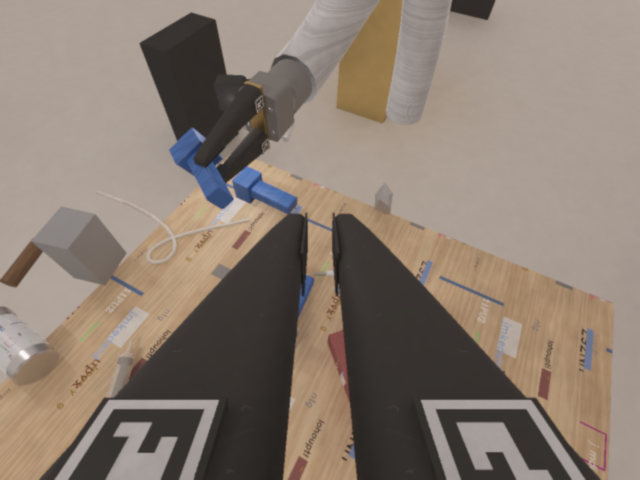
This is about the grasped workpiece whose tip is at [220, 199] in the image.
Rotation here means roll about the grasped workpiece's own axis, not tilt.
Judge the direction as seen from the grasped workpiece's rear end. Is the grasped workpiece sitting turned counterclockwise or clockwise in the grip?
clockwise
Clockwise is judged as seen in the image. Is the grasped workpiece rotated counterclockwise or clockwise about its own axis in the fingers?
counterclockwise
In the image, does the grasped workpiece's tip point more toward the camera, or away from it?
toward
